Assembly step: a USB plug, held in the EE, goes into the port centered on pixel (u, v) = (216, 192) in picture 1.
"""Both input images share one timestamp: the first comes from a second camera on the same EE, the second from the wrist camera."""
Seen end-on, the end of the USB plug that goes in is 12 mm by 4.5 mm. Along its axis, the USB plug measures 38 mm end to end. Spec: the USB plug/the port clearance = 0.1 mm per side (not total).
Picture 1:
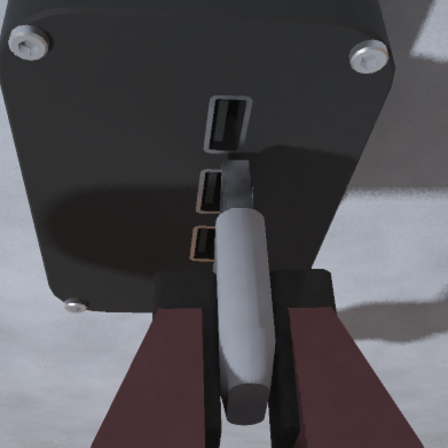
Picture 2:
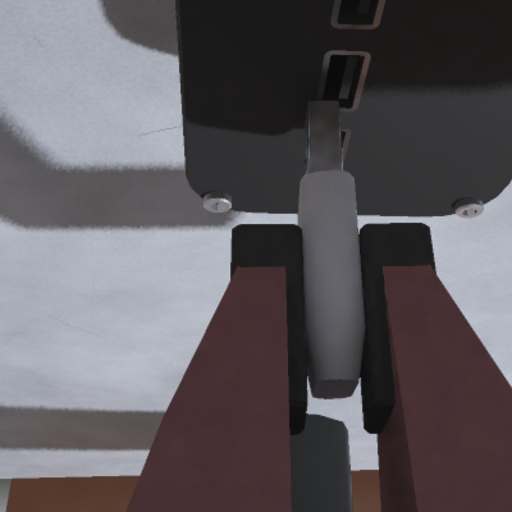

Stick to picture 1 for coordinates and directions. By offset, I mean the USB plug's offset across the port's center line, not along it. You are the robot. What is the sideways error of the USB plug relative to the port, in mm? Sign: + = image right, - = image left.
+3.2 mm
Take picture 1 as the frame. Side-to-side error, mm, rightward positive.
3.2 mm
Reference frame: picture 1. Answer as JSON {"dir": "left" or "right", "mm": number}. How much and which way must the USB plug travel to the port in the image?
{"dir": "left", "mm": 3.2}
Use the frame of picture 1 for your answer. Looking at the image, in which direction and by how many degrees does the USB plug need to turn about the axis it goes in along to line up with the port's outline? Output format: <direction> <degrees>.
clockwise 4
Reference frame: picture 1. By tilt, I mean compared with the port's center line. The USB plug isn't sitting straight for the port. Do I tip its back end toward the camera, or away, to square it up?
Away
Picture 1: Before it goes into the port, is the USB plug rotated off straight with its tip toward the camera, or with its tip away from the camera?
It's rotated with its tip away from the camera.
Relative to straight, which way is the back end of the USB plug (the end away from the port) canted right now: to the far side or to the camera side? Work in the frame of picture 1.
Camera side
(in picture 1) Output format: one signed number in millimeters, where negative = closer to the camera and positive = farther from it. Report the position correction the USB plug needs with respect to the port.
5.8
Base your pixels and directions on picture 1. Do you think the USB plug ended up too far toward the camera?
Yes
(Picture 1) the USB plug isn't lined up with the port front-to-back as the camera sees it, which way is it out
forward, toward the camera
